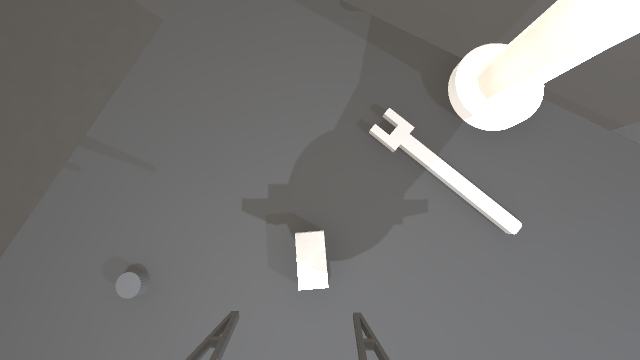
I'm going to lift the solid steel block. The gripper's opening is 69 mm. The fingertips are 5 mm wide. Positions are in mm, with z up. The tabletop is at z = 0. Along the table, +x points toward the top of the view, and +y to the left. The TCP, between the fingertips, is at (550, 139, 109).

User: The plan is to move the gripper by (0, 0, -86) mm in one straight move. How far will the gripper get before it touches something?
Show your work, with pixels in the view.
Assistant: Path of the gripper's tip: (296, 315) to (305, 282)
Height above the table: 109 mm to 23 mm
Nothing is in the way.
Answer: All the way

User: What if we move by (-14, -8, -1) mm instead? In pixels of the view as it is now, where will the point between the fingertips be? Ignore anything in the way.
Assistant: (308, 338)
